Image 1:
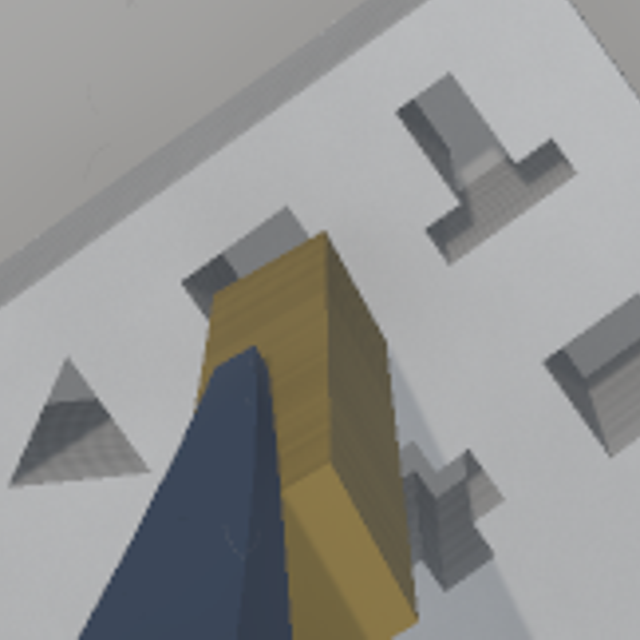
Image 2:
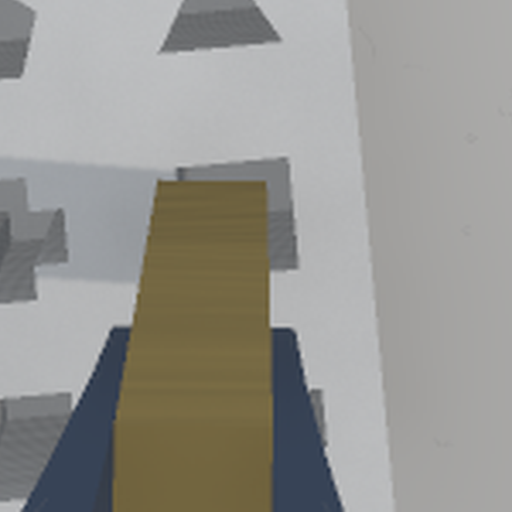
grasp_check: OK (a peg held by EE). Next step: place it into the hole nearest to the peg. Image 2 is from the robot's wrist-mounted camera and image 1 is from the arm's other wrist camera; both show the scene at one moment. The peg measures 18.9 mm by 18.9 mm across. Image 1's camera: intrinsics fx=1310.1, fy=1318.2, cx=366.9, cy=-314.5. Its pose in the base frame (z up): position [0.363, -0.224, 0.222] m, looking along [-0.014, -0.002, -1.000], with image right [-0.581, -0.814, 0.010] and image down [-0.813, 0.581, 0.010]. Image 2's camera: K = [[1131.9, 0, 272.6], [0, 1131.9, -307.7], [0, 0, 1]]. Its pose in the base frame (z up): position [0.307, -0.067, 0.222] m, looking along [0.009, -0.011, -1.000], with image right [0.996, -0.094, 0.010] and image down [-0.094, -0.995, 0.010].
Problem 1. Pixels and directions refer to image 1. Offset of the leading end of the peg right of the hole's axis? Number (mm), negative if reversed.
4.6
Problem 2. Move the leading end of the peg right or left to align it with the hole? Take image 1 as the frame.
left
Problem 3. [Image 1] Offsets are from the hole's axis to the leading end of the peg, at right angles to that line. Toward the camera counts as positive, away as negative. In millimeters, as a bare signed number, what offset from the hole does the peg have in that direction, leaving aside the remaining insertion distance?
-2.3
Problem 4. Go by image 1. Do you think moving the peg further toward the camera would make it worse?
No
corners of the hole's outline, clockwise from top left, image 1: (180, 282), (287, 205), (363, 312), (256, 389)
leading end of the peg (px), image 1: (300, 317)
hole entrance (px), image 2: (237, 218)
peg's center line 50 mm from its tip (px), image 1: (296, 525)
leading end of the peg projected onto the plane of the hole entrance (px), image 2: (211, 232)
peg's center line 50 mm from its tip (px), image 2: (196, 438)
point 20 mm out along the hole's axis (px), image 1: (262, 367)
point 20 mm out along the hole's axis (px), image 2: (234, 279)
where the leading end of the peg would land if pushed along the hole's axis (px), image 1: (300, 315)
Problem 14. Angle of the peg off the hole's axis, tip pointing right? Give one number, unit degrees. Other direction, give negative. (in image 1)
-2
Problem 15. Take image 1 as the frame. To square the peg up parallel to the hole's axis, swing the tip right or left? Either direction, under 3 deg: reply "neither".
neither
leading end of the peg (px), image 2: (211, 233)
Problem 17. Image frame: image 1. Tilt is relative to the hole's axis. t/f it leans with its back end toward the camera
true
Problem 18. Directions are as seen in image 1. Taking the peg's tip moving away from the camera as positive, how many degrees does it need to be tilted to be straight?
-2°
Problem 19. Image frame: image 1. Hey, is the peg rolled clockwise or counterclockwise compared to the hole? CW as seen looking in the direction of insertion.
clockwise
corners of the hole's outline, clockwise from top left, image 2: (175, 168), (288, 156), (299, 269), (186, 280)
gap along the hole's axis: 0.6 mm
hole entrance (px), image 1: (271, 297)
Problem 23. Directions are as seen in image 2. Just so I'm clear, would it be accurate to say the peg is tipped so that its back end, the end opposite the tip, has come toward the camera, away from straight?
No
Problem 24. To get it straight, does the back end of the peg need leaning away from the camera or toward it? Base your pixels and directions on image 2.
Toward the camera
